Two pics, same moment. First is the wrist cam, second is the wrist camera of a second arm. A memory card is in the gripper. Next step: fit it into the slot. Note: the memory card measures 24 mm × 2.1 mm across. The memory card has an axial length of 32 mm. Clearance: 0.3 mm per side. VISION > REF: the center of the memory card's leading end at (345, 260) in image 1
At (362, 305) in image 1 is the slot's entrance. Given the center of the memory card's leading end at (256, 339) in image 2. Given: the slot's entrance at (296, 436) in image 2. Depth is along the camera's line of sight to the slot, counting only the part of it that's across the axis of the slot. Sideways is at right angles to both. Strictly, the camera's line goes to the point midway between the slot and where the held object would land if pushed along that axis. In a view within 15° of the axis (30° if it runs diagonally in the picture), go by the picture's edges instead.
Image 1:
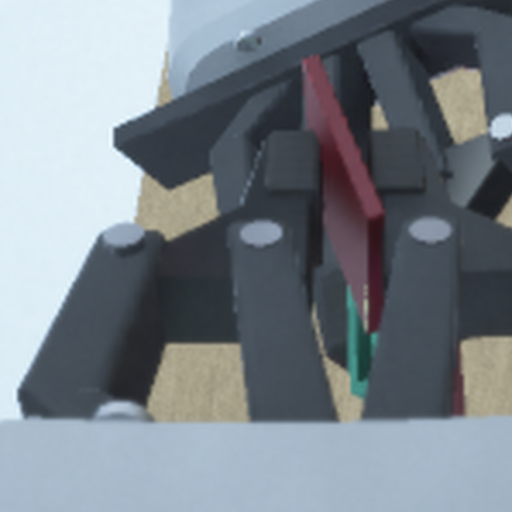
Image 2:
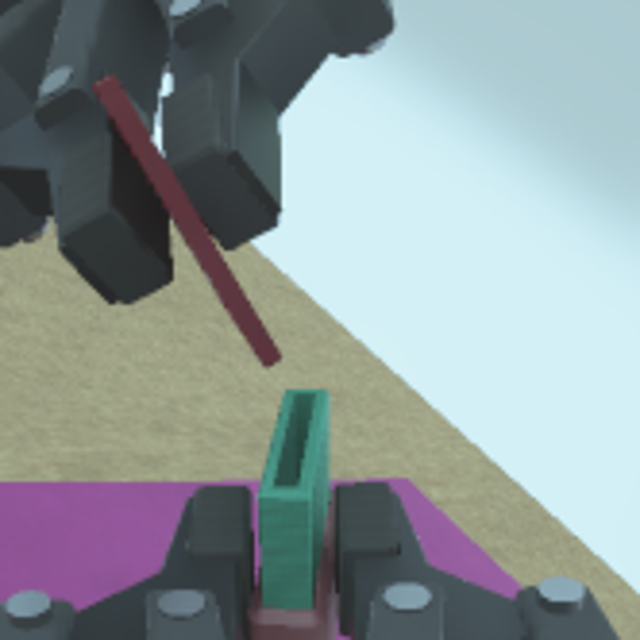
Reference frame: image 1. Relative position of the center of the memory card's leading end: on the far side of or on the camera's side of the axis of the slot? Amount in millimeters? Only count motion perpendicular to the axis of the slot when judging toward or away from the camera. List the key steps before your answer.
Image 1: leading end at (345, 260), slot at (362, 305)
Image 2: leading end at (256, 339), slot at (296, 436)
Let g be the gap along the axis, d the offset away from image 1's camera, and s the offset downward in image 1
s ≈ -3.6 mm
In image 1 it looks 5.7 mm out along the axis: 0.6 g + 0.8 d + 0.01 s = 5.7
In image 2 it looks 10.5 mm out along the axis: 0.9 g - 0.34 d + 0.26 s = 10.5
Solving: g = 12.0 mm, d = -1.8 mm
Final answer: camera's side, 1.8 mm
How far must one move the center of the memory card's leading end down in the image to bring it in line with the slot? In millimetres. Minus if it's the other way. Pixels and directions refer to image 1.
3.6
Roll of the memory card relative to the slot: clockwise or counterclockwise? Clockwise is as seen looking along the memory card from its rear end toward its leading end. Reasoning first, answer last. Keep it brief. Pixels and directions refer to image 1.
Across its leading end, its midline runs from (338, 262) to (353, 258)
Matched to the slot, that would run from (338, 260) to (353, 260)
So it's rolled about 18° counterclockwise
Final answer: counterclockwise
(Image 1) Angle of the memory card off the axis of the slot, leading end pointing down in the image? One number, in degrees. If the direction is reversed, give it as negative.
20
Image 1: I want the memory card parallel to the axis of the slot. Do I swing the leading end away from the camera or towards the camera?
towards
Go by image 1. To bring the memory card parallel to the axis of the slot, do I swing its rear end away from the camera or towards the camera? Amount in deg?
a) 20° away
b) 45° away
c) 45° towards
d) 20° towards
a
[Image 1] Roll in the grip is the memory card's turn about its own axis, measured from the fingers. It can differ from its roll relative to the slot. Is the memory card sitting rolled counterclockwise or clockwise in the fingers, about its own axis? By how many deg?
counterclockwise, 18°
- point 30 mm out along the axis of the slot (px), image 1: (252, 219)
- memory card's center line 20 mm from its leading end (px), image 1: (343, 186)
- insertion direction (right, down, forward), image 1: [0.45, 0.55, 0.70]
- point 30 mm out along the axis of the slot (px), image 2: (290, 172)
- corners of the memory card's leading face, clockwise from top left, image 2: (233, 323), (249, 313), (284, 359), (265, 370)
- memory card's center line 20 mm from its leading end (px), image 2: (160, 179)
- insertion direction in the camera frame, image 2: [0.01, 0.92, 0.39]
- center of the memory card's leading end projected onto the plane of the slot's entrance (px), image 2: (260, 440)
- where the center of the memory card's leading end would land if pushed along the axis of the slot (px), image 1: (385, 292)
